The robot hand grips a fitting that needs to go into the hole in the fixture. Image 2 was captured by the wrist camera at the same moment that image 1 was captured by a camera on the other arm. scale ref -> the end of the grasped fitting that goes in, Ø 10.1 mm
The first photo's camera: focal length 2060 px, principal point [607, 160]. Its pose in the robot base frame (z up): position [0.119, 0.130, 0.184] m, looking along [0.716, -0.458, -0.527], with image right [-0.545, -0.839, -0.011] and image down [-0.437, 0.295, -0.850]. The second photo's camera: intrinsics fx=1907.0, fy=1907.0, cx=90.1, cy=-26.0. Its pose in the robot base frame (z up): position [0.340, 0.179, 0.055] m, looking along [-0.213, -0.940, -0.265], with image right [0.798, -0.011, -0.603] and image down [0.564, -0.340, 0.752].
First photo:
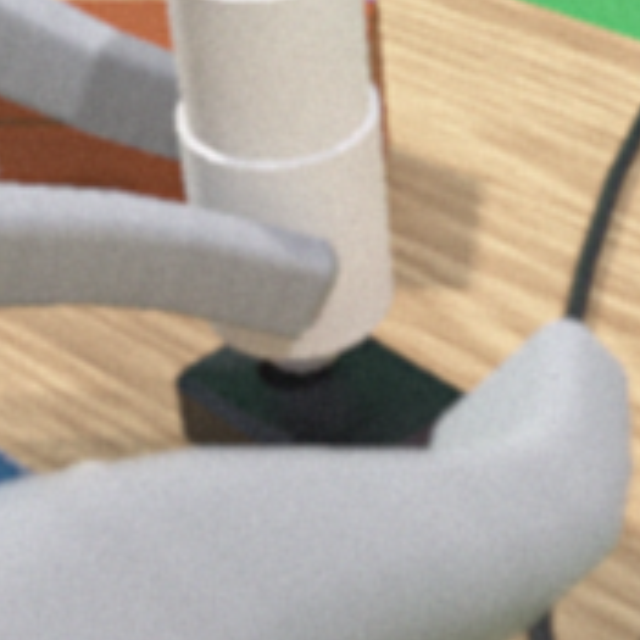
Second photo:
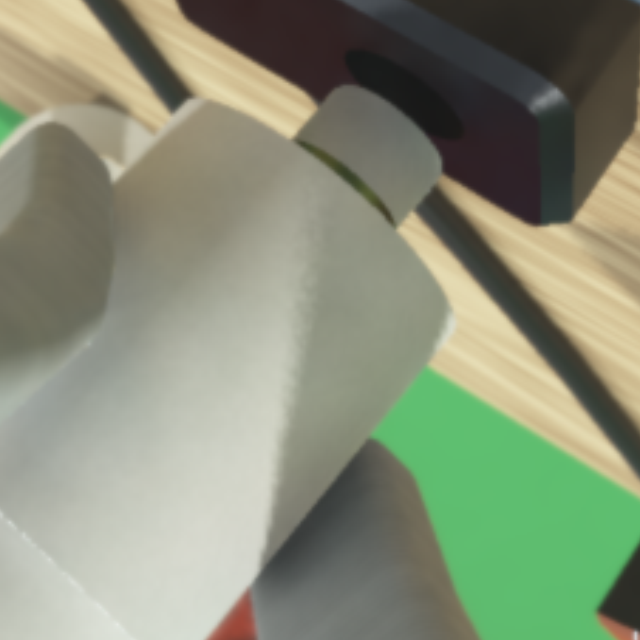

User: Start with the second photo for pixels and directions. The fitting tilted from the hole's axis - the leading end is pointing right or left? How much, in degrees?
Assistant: Right, 4 degrees
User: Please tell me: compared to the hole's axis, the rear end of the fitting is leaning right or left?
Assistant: Left
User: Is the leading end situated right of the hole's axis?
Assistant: Yes
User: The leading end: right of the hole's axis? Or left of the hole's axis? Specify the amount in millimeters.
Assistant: Right, 0.7 mm
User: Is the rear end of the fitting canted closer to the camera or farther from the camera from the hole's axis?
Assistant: Closer
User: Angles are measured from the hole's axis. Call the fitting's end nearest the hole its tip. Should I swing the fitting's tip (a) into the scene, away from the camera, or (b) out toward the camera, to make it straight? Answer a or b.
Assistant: b
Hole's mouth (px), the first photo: [294, 367]
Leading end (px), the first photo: [304, 347]
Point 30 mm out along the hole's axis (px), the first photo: [273, 183]
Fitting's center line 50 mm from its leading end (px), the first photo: [270, 42]
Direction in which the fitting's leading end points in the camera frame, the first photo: [0.00, 0.81, 0.59]
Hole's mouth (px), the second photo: [403, 94]
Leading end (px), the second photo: [389, 130]
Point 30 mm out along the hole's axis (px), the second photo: [161, 427]
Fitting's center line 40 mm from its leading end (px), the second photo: [30, 552]
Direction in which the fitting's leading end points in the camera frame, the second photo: [0.66, -0.70, 0.28]
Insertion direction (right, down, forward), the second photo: [0.60, -0.75, 0.27]
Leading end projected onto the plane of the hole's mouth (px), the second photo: [406, 107]
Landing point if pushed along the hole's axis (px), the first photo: [306, 359]
